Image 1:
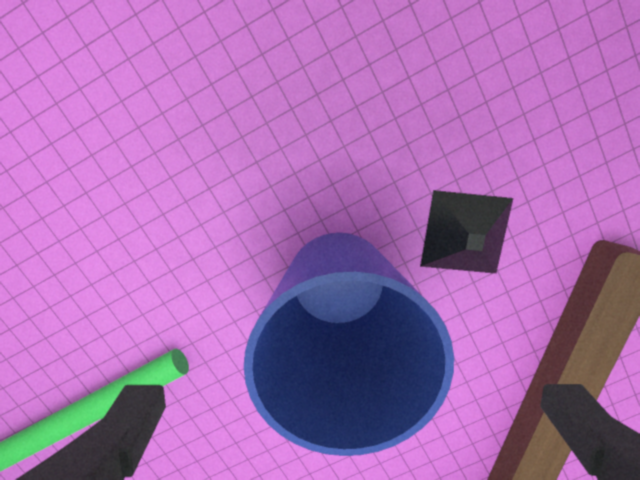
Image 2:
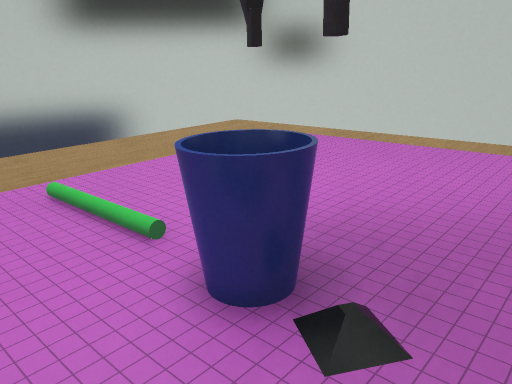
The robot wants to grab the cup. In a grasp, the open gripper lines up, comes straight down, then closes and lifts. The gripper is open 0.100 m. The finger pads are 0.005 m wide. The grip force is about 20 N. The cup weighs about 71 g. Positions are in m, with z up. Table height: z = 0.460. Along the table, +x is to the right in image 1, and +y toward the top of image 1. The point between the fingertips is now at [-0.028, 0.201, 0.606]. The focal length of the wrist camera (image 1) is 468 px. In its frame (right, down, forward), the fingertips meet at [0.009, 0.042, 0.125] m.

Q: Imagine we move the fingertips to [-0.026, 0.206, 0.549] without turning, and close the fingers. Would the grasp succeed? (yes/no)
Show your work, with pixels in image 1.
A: Open fingertips: [216, 289] and [479, 289]
Their height above the table: 0.089 m
Way in: clear.
The fingers overlap it by 0.004 m from their tips.
They meet a corner or a slope.
That's too steep for friction to hold.
Answer: no

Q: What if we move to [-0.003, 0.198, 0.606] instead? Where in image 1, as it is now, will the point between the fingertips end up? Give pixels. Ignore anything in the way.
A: [445, 404]

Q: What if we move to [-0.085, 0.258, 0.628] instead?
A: [61, 202]

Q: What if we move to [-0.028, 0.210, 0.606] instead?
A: [354, 364]
